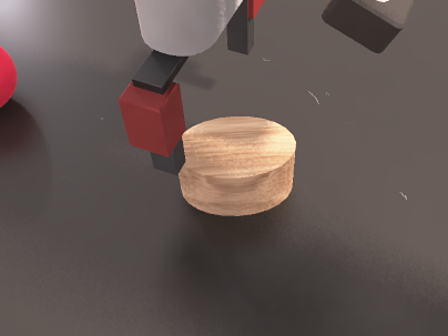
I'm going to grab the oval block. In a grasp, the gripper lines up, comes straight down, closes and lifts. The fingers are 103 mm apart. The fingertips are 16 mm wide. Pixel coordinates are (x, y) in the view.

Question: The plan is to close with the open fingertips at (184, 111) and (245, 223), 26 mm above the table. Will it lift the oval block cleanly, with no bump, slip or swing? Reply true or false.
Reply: true
